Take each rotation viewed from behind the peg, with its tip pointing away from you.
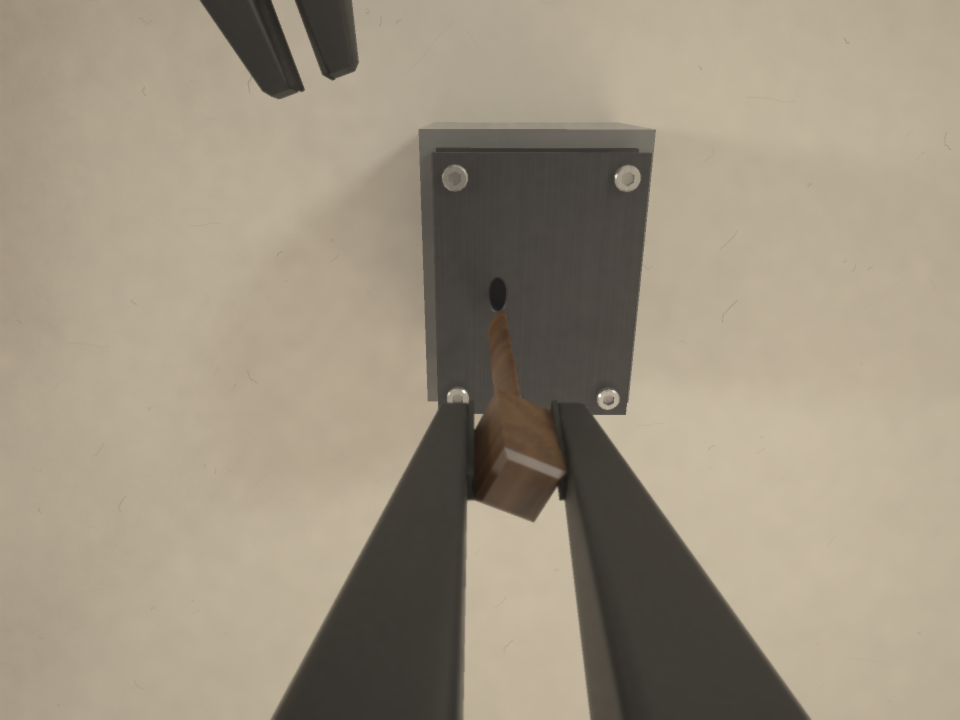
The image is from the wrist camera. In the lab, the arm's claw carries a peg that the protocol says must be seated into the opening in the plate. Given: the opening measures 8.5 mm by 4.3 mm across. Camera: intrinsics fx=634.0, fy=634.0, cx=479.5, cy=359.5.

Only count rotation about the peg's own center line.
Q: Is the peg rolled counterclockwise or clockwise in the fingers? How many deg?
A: Clockwise, 26 degrees
